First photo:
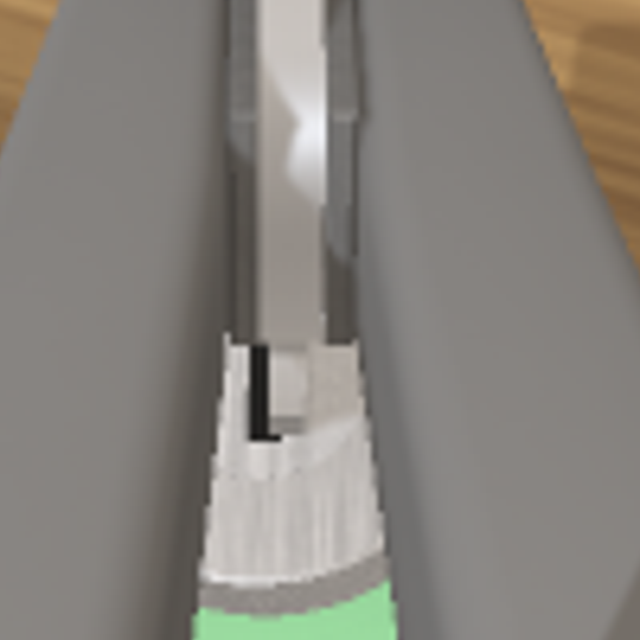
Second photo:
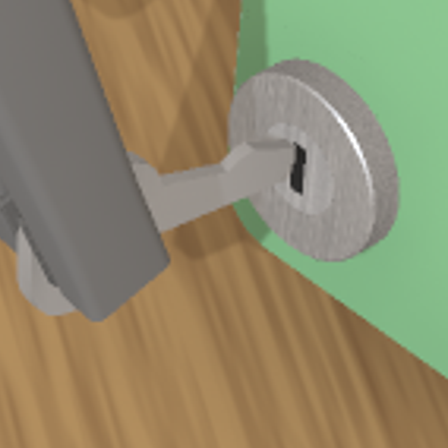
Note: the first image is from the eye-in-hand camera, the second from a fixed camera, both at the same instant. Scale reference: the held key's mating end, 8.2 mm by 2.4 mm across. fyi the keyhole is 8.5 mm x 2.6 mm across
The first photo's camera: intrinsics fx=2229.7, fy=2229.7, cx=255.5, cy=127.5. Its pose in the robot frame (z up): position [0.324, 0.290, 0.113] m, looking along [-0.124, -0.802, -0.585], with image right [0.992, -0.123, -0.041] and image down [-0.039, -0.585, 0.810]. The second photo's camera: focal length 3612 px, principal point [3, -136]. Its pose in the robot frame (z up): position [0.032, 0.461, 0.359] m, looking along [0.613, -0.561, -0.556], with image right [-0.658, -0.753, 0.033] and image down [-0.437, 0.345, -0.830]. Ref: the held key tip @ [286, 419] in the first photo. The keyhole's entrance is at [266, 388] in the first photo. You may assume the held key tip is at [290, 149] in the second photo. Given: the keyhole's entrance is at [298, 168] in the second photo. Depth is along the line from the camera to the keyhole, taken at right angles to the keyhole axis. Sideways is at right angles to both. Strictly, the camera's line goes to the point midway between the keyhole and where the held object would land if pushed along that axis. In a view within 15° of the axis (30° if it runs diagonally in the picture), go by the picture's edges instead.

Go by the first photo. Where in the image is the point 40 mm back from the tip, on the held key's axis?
[291, 73]

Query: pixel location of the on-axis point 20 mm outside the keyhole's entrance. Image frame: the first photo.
[228, 233]

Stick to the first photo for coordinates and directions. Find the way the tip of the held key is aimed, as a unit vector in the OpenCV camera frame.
[0.00, 0.58, 0.81]

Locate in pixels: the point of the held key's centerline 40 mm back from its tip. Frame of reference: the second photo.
[62, 244]

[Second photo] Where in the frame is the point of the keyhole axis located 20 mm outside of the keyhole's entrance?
[197, 224]

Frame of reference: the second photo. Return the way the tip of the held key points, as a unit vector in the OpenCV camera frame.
[0.83, -0.29, 0.48]

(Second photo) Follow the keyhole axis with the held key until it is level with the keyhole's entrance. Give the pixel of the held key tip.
[291, 148]

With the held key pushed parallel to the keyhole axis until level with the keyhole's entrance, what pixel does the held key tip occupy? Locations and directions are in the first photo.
[287, 421]

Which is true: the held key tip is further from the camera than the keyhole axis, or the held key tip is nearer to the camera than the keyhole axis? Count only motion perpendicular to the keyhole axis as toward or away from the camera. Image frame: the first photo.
nearer

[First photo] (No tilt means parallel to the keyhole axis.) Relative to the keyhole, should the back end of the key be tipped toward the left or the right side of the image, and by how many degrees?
Toward the left side, 7 degrees

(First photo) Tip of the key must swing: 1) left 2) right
2

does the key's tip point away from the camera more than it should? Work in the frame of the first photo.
yes

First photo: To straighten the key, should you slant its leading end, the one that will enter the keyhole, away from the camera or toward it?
toward

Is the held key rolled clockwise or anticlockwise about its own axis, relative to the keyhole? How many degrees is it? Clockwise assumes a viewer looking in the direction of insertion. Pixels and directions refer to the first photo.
anticlockwise, 2°

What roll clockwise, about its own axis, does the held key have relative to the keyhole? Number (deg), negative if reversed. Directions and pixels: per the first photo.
-2
